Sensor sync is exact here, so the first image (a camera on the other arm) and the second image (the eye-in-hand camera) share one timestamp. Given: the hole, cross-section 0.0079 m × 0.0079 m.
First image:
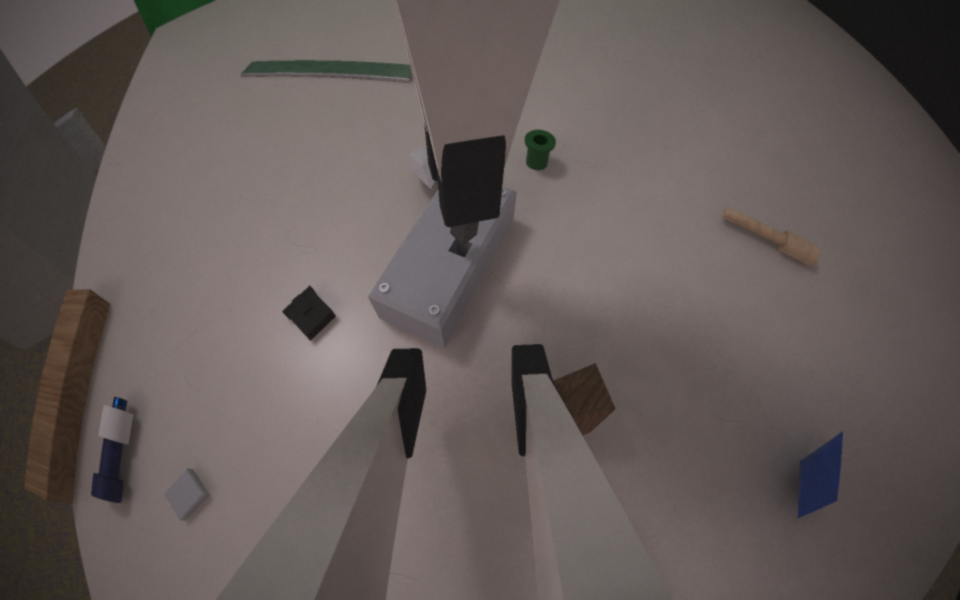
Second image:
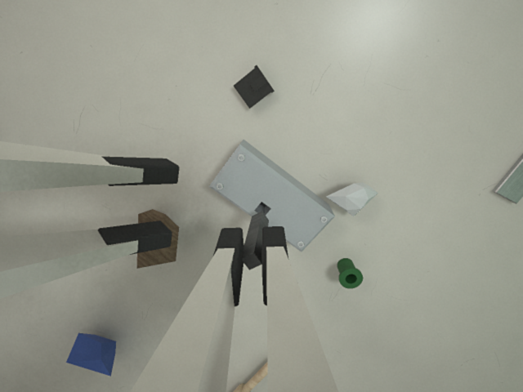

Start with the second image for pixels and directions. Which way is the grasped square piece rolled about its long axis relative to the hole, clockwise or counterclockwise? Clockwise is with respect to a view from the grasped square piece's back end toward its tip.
Clockwise
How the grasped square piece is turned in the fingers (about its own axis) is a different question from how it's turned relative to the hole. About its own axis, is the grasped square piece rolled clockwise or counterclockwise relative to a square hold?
Counterclockwise
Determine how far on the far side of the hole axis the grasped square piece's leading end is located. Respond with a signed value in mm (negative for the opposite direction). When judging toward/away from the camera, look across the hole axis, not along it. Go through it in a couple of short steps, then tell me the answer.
The second image: tip at x=260, y=218, hole at x=262, y=209
The first image: tip at x=463, y=234, hole at x=460, y=247
Let g be the gap along the axis, d the offset away from the second image's camera, and s the offset to the right in the second image
s ≈ -0.9 mm
In the second image it looks 5.3 mm out along the axis: 0.38 g + 0.93 d + 0.01 s = 5.3
In the first image it looks 5.0 mm out along the axis: 0.54 g + 0.05 d + 0.84 s = 5.0
Solving: g = 10.5 mm, d = 1.4 mm
Final answer: 1.4
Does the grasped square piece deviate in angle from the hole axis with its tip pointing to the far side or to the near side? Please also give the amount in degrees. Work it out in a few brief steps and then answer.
If it were straight, the grasped square piece would be seen about 24° from end-on
It's seen about 28° from end-on
Its back end leans 28 - 24 = 4° to the far side, so its tip points to the near side
Final answer: Near side, 4 deg
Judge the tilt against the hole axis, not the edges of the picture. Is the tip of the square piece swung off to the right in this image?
Yes.
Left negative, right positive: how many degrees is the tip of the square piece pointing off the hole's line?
3°
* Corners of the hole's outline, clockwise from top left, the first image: x=456, y=237, x=472, y=243, x=464, y=257, x=447, y=251
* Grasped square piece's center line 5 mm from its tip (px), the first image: x=464, y=227
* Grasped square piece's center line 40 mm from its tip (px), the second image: x=252, y=256
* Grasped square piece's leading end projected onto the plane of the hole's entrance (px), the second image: x=261, y=211
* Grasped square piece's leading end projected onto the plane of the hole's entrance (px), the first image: x=464, y=248
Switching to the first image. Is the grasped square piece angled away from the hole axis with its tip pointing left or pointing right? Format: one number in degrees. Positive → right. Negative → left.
-4
